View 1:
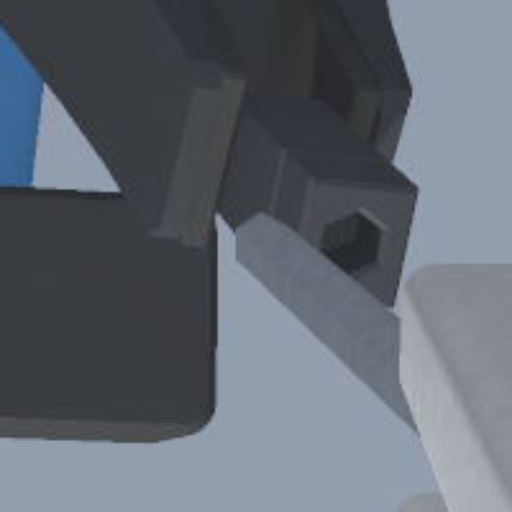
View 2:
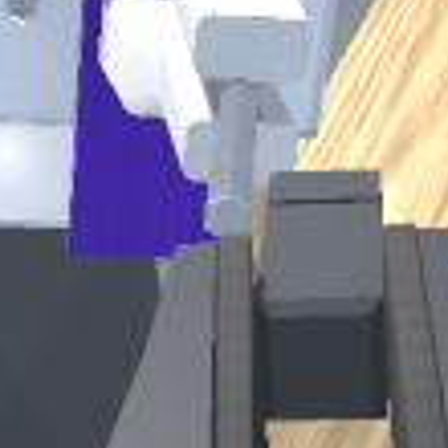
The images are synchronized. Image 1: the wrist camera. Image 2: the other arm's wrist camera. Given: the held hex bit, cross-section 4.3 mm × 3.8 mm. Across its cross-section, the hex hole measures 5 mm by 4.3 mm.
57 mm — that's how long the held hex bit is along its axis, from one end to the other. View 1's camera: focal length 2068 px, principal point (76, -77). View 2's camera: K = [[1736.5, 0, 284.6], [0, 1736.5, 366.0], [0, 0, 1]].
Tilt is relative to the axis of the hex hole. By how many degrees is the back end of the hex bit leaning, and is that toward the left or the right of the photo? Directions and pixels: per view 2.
2°, toward the left.
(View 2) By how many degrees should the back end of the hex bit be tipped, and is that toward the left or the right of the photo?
2°, toward the right.
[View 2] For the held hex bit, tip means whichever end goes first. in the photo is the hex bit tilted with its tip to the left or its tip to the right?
right
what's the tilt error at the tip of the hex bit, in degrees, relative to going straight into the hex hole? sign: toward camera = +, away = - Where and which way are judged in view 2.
+7°
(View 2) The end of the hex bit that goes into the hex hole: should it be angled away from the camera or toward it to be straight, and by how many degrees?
Away from the camera, 7°
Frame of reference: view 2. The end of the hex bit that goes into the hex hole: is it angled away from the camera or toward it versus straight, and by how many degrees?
Toward the camera, 7°
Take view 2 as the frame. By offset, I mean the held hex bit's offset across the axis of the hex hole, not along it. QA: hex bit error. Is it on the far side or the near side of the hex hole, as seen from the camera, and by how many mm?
Far side, 2.0 mm
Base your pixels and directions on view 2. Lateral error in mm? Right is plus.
-8.1 mm
